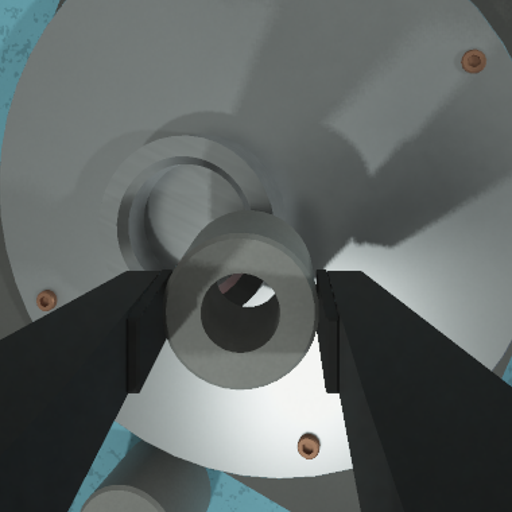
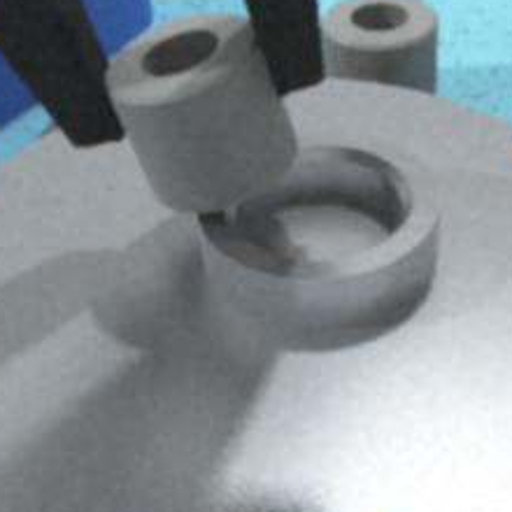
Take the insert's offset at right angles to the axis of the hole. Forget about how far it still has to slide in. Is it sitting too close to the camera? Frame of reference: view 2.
No
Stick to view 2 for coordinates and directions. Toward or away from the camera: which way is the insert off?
Away from the camera
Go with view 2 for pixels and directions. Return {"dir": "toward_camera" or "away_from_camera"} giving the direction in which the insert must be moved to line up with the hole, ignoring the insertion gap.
{"dir": "toward_camera"}
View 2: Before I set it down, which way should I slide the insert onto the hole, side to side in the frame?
Right
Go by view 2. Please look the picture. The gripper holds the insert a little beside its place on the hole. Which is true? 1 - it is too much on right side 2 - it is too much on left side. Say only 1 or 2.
2
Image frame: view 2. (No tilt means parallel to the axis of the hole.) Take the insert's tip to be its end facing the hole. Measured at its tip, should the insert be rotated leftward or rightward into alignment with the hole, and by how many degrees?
Leftward, 13°
